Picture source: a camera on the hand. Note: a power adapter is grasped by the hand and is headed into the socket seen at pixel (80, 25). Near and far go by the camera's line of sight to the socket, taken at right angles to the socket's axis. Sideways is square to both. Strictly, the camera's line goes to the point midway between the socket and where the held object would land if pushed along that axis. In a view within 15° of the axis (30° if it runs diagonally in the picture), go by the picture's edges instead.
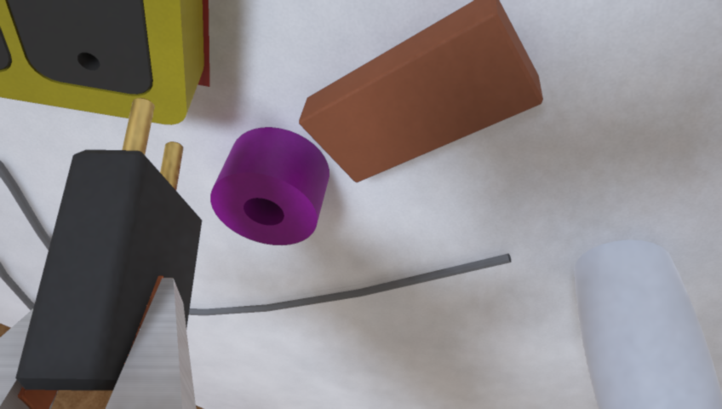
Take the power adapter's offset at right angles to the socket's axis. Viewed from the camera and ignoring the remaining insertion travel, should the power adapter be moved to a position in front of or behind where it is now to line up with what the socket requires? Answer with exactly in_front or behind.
in_front

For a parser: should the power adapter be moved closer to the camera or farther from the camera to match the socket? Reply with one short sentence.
It should be moved closer to the camera.

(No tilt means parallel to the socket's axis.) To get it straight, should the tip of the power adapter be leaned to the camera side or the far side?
Lean it 15.2° to the far side.

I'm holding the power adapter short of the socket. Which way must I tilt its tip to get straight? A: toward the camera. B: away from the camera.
B

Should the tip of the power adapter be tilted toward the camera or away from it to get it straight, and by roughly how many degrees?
Away from the camera, 15.2°

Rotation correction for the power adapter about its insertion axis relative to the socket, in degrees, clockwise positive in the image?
+11.7

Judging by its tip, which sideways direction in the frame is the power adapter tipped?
Left

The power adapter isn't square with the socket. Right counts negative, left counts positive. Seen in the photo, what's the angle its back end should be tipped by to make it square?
11.5°

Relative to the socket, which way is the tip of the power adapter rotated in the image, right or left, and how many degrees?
Left, 11.5 degrees

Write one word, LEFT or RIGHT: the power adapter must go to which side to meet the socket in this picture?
LEFT

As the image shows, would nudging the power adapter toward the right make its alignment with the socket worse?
Yes
